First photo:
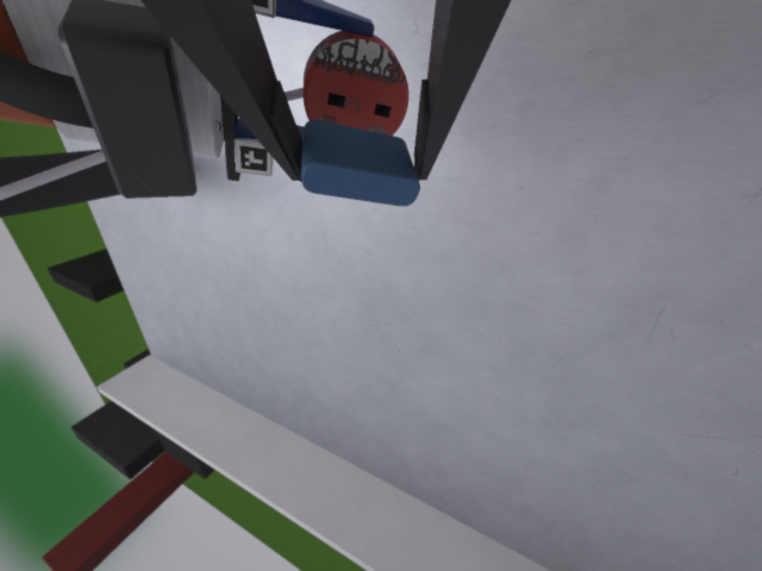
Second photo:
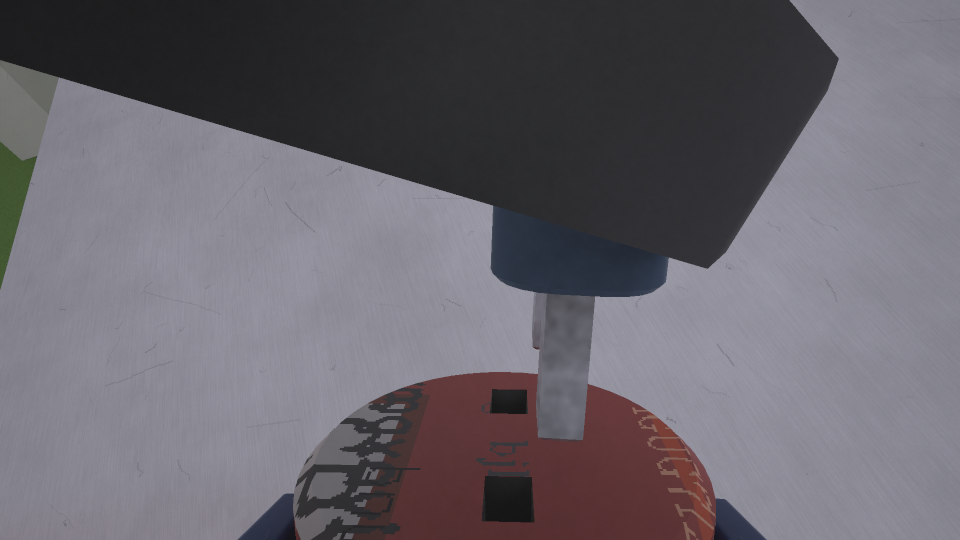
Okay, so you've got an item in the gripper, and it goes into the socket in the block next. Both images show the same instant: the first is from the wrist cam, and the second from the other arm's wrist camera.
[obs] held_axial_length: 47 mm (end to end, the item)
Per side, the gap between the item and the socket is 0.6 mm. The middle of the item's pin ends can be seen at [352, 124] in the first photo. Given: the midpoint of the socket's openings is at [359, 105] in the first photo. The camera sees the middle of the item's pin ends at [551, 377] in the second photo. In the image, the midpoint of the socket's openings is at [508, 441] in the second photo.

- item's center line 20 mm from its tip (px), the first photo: [356, 148]
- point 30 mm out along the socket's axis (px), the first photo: [367, 136]
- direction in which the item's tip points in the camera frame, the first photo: [-0.14, -0.77, 0.62]
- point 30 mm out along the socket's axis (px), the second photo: [509, 201]
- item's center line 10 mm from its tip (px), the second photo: [557, 293]
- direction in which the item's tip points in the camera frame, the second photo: [-0.04, 0.97, 0.24]
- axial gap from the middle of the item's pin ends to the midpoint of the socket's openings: 10 mm
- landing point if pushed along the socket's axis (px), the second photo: [549, 457]
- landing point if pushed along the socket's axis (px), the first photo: [350, 114]

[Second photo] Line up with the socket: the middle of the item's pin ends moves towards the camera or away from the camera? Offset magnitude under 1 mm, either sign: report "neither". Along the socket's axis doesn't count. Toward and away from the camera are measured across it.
away

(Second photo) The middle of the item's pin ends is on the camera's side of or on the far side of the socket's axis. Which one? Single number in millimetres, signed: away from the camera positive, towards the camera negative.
-3

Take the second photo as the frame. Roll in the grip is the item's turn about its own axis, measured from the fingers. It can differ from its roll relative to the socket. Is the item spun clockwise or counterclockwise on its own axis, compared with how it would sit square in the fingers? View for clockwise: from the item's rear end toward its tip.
clockwise

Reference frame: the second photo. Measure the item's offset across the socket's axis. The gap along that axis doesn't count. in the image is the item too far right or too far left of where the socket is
too far right

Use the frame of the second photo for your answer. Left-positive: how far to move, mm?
5 mm

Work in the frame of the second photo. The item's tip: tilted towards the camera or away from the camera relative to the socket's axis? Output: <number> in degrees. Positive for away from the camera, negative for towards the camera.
0
